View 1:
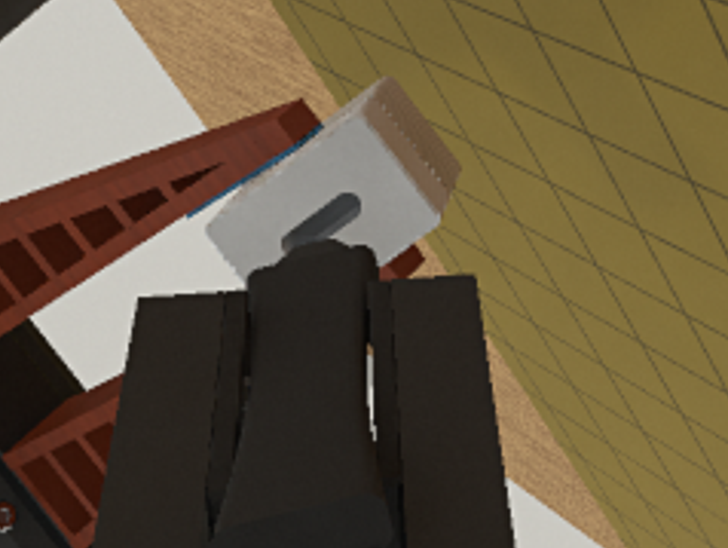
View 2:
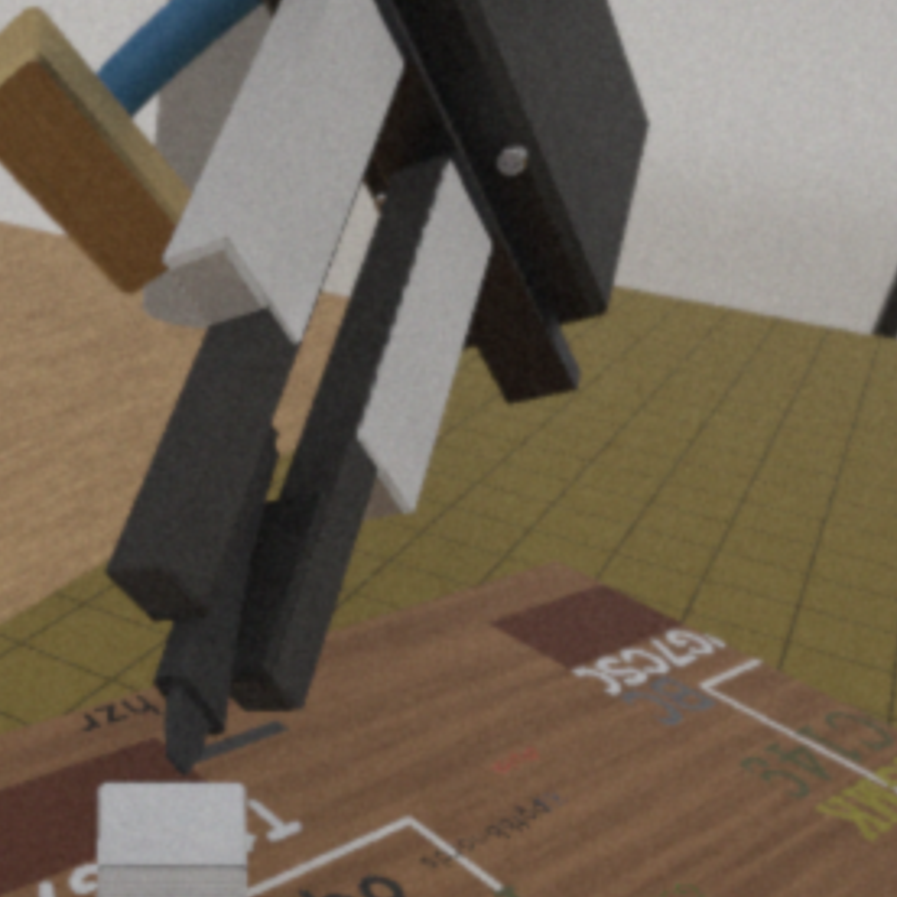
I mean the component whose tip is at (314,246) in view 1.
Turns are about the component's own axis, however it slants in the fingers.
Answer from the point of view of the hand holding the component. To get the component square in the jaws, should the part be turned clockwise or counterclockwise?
clockwise
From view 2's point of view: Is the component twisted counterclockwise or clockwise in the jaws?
clockwise
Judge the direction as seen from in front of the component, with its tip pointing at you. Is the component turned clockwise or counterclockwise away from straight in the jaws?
clockwise
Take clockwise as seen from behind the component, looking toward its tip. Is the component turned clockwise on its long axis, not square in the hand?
no
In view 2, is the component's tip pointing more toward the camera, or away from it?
toward
